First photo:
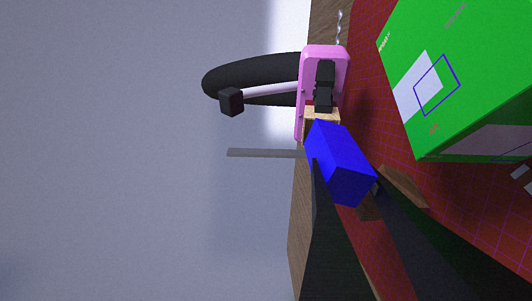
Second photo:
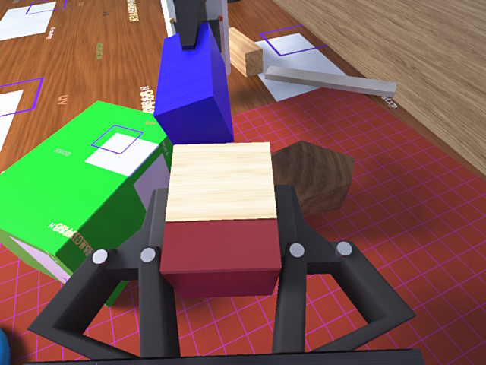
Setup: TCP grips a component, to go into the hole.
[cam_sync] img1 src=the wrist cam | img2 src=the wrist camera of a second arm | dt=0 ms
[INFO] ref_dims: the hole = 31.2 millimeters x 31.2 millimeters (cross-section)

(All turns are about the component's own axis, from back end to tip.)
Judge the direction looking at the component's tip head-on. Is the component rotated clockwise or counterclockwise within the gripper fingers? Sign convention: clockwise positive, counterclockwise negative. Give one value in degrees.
-17

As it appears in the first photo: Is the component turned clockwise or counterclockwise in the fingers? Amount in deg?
clockwise, 17°

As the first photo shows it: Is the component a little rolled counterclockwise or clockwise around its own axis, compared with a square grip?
clockwise

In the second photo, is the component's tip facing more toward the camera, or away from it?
toward

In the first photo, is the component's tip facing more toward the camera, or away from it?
away

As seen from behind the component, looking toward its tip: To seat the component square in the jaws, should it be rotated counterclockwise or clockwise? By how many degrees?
counterclockwise, 17°
